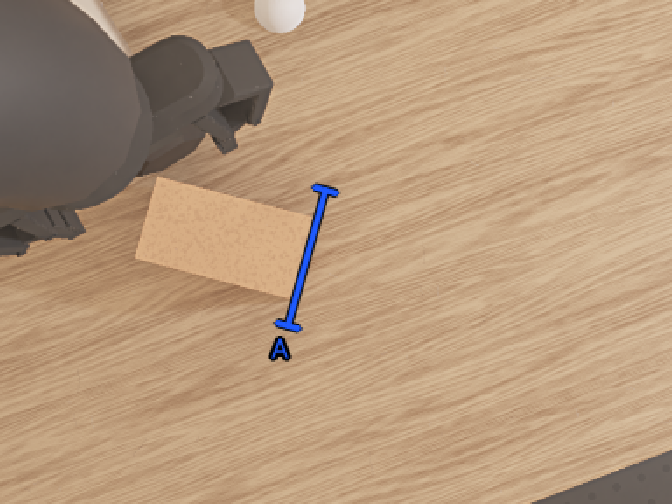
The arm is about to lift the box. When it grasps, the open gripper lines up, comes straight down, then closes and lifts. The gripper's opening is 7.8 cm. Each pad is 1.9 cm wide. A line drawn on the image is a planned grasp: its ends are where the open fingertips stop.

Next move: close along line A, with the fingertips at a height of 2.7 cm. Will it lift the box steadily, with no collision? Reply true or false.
true
